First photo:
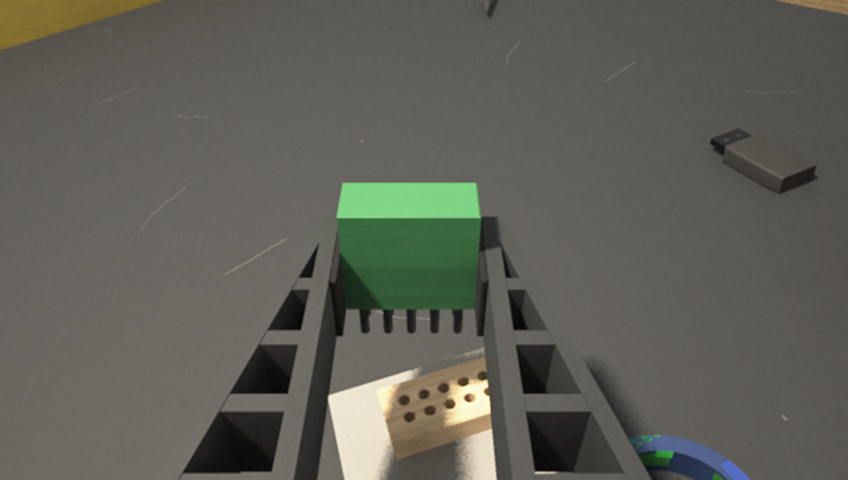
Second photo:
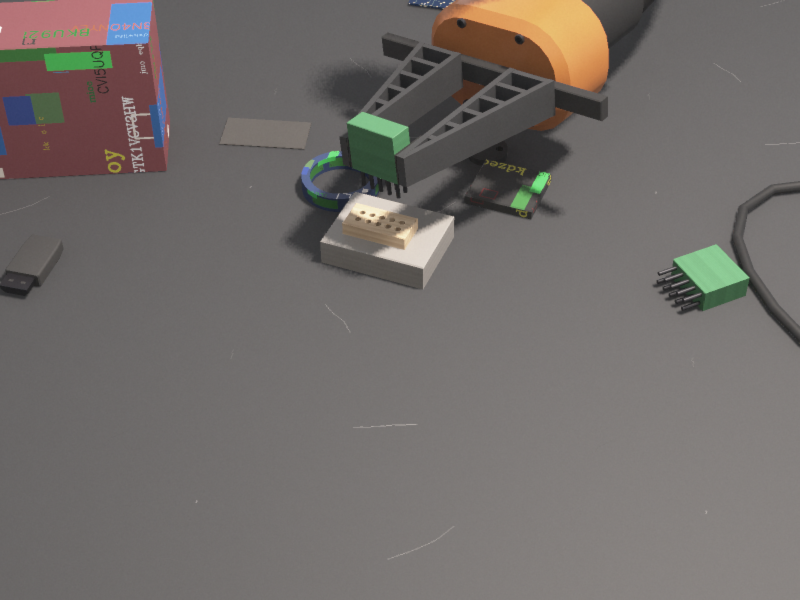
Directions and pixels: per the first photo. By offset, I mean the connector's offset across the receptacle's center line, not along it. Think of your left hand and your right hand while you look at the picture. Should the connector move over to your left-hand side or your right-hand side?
It should move over to the right-hand side.

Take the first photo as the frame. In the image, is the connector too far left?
Yes

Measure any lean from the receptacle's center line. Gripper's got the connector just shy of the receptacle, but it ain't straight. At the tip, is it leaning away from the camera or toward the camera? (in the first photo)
Away

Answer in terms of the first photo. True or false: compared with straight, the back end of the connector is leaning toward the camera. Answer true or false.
true

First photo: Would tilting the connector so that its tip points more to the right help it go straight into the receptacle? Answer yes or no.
yes

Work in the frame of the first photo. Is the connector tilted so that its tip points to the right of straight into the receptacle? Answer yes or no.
no

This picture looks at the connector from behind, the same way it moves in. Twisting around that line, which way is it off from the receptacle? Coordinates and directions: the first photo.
Clockwise.

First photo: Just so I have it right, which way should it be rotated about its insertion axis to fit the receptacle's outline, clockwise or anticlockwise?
Anticlockwise

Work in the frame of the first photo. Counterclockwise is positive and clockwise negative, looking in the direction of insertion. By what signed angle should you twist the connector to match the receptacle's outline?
+16°

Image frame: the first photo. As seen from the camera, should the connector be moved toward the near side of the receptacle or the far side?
near
